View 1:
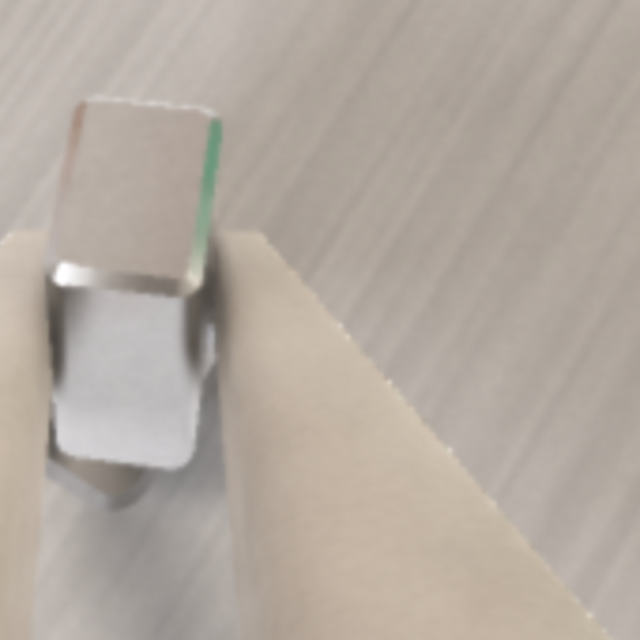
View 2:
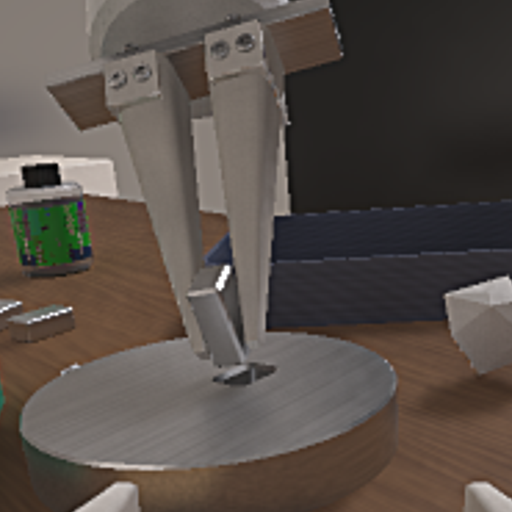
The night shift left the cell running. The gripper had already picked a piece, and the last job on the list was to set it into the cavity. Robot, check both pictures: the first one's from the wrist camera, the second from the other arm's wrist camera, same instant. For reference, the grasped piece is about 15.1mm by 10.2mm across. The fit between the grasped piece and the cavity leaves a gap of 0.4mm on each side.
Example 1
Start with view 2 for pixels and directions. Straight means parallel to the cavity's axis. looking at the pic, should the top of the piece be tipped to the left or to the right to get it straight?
right
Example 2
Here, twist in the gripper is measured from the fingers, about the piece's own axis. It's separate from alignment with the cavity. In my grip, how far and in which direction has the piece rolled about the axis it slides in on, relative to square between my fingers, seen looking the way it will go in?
8° clockwise
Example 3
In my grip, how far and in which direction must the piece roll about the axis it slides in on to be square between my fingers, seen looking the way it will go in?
8° counterclockwise
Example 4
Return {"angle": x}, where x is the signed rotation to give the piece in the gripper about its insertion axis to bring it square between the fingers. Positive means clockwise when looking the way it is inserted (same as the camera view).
{"angle": -8}
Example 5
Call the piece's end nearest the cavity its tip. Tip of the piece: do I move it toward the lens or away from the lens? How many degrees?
Toward the lens, 13°
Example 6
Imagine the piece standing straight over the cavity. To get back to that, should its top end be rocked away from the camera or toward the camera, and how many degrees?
Away from the camera, 13 degrees.
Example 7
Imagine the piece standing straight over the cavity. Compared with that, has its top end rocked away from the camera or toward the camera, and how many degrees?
Toward the camera, 13 degrees.
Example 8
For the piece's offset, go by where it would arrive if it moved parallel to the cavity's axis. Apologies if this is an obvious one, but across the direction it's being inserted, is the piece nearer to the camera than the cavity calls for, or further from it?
further
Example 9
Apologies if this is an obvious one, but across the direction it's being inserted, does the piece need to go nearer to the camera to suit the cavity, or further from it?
nearer
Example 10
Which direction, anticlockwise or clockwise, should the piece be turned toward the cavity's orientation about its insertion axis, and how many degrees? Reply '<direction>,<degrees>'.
clockwise,27
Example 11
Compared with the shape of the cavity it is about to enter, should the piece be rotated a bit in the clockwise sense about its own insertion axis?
Yes
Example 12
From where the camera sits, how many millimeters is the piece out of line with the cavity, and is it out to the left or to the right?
2.3 mm, to the left
